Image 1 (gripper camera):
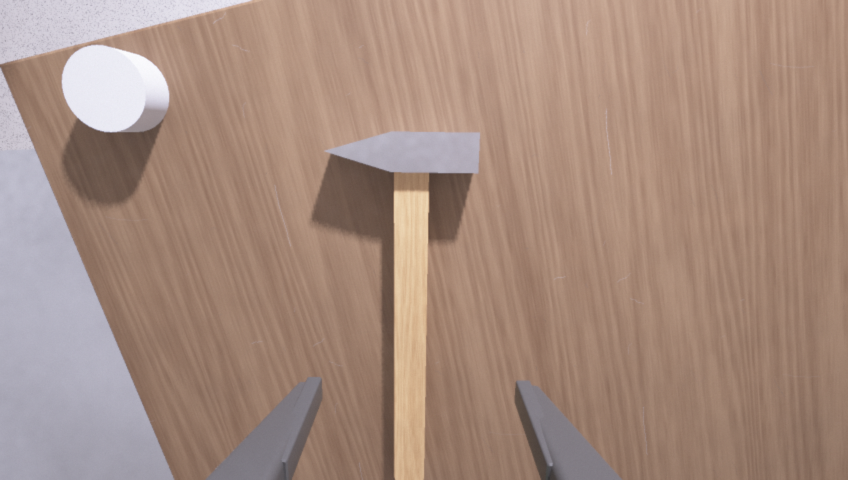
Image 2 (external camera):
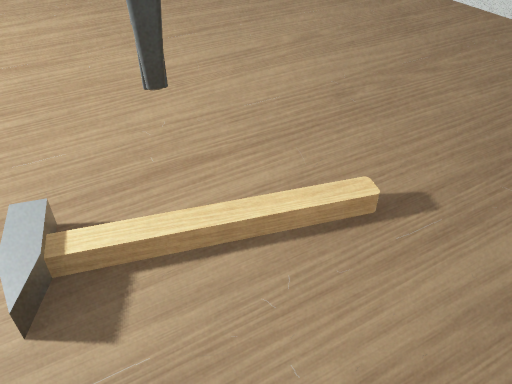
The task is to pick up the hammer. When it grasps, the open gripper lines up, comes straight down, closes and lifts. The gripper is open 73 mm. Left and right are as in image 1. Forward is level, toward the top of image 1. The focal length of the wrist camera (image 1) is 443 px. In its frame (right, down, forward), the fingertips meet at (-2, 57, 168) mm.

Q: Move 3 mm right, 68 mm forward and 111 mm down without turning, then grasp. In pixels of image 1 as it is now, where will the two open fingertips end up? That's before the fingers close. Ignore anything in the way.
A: (362, 178) and (486, 181)

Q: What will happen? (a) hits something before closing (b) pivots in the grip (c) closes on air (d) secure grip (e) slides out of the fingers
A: d

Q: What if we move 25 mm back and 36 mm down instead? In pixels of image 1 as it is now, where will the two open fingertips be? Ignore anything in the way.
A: (342, 392) and (496, 394)

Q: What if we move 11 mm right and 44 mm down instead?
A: (366, 336) and (519, 338)

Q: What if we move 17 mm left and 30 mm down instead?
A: (299, 351) and (463, 353)

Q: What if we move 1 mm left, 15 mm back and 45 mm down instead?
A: (342, 364) and (492, 367)
